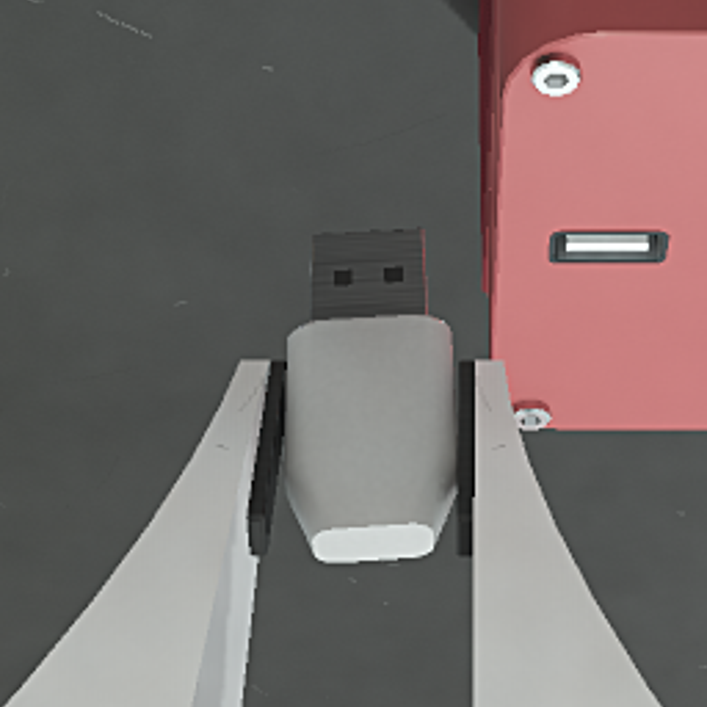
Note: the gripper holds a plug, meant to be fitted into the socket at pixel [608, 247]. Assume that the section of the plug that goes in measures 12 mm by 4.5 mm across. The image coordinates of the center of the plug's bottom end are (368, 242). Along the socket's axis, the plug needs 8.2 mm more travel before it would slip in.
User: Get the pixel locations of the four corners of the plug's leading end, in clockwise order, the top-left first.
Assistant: (311, 233), (423, 226), (424, 251), (314, 257)
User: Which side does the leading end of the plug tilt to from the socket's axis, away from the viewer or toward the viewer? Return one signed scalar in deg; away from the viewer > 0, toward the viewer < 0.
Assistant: 0
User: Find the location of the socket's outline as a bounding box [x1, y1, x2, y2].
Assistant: [553, 234, 663, 260]
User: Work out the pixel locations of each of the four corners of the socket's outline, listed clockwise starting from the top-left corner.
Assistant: (555, 234), (663, 234), (659, 260), (553, 260)
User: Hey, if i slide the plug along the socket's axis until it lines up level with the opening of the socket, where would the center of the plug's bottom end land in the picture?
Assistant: (371, 179)
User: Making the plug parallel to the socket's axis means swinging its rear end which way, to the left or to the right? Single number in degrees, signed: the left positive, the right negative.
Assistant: 3
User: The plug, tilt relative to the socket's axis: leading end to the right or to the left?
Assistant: left
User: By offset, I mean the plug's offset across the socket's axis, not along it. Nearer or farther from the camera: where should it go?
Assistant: farther
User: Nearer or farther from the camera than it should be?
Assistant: nearer
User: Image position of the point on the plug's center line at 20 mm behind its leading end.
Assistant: (371, 416)
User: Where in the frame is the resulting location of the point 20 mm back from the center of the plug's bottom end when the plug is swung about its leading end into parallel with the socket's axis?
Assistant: (360, 416)
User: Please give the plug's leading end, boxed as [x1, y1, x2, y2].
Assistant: [311, 226, 424, 257]
